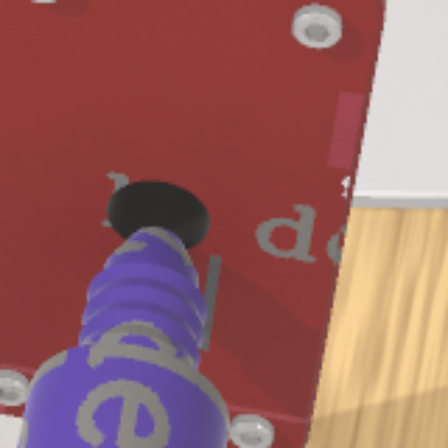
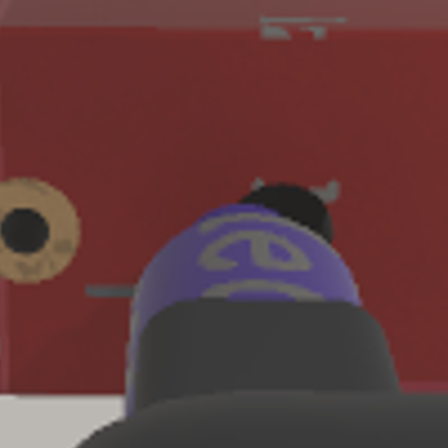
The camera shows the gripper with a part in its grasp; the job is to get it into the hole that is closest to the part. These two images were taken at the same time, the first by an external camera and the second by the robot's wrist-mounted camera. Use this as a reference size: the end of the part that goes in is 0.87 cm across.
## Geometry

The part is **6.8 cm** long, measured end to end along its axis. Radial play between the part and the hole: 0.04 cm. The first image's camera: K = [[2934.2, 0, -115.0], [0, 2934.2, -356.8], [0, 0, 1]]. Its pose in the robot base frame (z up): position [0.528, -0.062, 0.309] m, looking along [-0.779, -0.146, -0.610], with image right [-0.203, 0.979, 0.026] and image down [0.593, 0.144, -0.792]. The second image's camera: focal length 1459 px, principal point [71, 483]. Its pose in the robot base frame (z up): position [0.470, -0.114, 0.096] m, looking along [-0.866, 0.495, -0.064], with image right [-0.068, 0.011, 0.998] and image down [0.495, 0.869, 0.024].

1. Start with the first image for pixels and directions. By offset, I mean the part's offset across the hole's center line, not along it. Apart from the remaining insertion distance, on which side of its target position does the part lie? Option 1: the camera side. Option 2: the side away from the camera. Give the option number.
2
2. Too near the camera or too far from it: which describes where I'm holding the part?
Too far from it.
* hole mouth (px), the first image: [158, 216]
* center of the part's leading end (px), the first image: [157, 245]
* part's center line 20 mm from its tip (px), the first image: [126, 419]
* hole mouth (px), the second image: [279, 234]
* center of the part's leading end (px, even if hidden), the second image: [237, 236]
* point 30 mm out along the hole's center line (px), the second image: [302, 380]
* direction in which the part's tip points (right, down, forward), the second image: [0.07, -0.49, 0.87]
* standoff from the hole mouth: 0.1 mm
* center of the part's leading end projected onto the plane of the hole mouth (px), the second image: [237, 236]
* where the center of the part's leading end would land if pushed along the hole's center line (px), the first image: [157, 244]
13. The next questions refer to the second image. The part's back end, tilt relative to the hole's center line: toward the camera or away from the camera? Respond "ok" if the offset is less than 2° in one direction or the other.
ok
